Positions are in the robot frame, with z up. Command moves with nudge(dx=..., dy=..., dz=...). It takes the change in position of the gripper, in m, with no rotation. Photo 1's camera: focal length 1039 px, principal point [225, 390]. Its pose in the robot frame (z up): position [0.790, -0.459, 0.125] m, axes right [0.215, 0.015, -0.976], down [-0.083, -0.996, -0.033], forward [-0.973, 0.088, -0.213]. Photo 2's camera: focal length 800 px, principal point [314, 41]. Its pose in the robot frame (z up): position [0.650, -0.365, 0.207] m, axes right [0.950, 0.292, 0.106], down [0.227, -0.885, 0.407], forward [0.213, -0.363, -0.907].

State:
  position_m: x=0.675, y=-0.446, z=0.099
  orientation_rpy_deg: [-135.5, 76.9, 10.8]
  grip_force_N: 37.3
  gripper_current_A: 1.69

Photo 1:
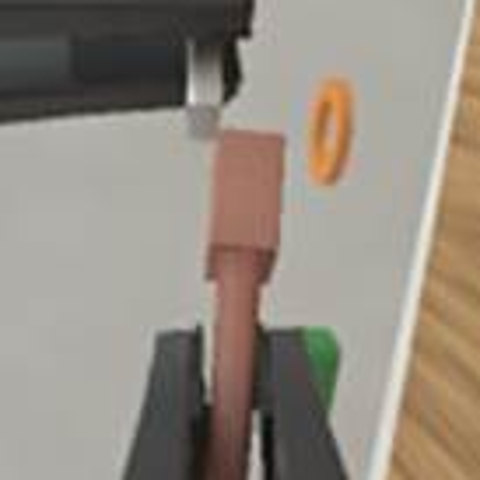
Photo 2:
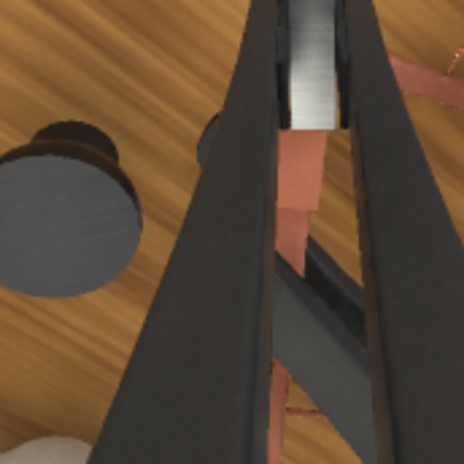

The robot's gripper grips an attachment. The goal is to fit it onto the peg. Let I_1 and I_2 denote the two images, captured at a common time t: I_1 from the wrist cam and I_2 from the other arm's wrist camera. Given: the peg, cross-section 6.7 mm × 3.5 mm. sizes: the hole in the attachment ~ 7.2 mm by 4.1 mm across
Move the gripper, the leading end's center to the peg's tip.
nudge(dx=0.002, dy=0.002, dz=0.006)
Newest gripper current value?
1.69 A
